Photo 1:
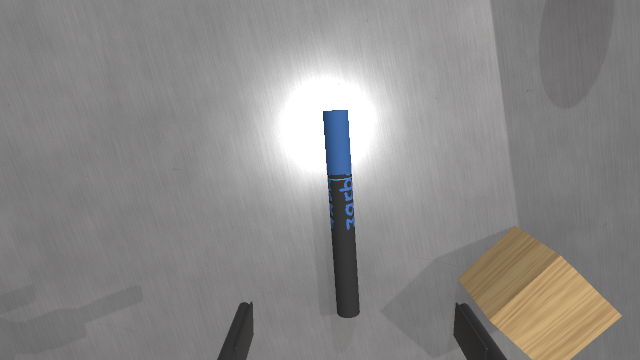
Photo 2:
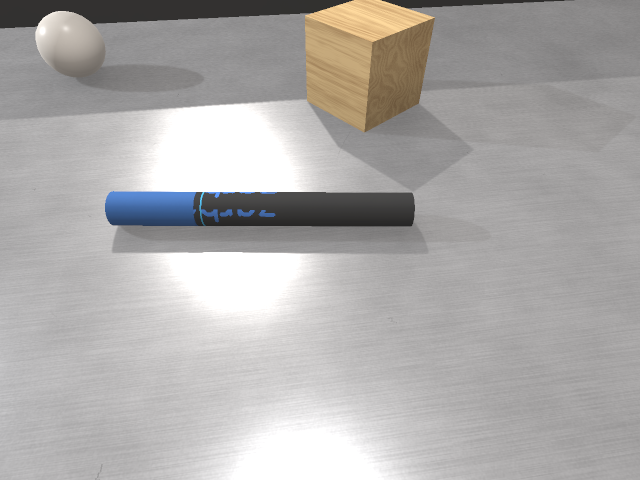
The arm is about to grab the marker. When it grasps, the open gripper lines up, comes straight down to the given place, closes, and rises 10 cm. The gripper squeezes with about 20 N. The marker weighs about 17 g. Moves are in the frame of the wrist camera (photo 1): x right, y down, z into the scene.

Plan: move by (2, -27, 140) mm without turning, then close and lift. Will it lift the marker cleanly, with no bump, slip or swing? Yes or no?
Yes

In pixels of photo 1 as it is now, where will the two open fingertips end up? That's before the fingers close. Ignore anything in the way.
(291, 203) and (386, 204)
